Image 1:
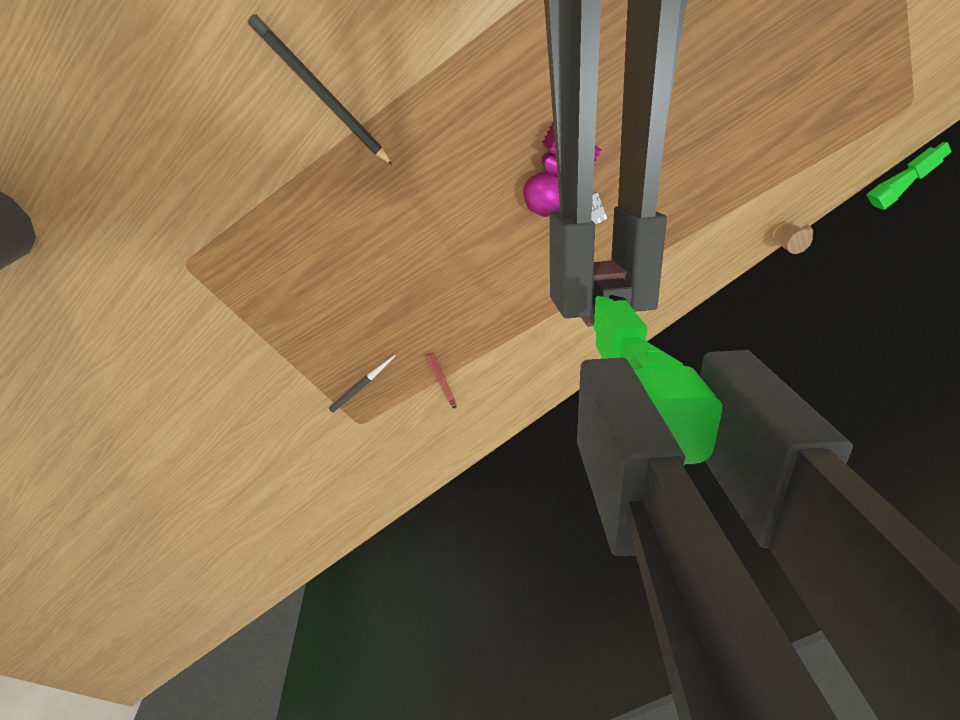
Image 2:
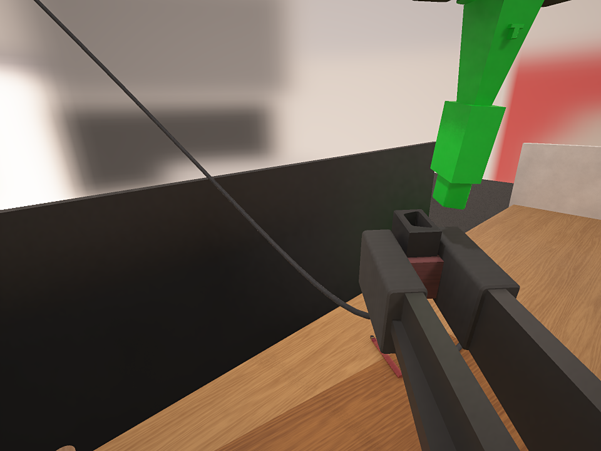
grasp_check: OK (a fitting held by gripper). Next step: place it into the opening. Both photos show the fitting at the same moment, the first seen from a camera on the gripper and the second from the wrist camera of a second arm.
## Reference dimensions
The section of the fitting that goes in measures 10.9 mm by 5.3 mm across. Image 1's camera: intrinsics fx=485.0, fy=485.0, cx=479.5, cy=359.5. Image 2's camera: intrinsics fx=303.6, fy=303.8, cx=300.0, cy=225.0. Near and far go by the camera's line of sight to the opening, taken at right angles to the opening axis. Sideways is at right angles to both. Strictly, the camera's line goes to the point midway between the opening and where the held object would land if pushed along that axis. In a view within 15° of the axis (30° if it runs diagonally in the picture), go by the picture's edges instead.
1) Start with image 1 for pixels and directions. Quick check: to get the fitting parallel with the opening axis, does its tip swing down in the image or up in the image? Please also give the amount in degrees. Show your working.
Tip at (603, 312)
50 mm back along its center line: (663, 408)
If it were straight, that would be at (681, 405)
The difference has a component of 3.0 px down in the image
At about 4.26 px/mm, that's 3.0 / 4.26 = 0.7 mm
Its rear end leans asin(0.7 / 50) = 1° that way, so its tip points up in the image
Final answer: down, 1°

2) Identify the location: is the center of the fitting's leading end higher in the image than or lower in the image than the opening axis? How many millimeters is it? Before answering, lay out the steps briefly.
Tip at (603, 312), opening at (616, 311)
Gap along the axis ≈ 6.6 mm
Pushed straight in, it lands at (596, 304)
Its miss has a component of 7.6 px up in the image
Scale that way ≈ 3.08 px/mm
Offset = 7.6 / 3.08 = 2.5 mm
Final answer: higher, 2.5 mm

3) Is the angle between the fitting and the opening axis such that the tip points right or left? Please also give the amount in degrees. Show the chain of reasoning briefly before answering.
Tip at (603, 312)
50 mm back along its center line: (663, 408)
If it were straight, that would be at (681, 405)
The difference has a component of 17.2 px left
At about 4.78 px/mm, that's 17.2 / 4.78 = 3.6 mm
Its rear end leans asin(3.6 / 50) = 4° that way, so its tip points right
Final answer: right, 4°
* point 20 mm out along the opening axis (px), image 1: (641, 338)
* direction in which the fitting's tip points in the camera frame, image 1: [-0.02, -0.48, 0.88]
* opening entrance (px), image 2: (416, 219)
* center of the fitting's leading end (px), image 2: (446, 201)
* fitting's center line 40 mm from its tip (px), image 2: (491, 34)
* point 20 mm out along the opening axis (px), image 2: (426, 152)
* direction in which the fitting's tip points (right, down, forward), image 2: [-0.04, 0.89, 0.45]
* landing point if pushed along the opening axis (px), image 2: (442, 222)

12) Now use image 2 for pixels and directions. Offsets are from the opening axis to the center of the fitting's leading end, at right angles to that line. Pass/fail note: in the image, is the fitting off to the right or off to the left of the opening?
Off to the right
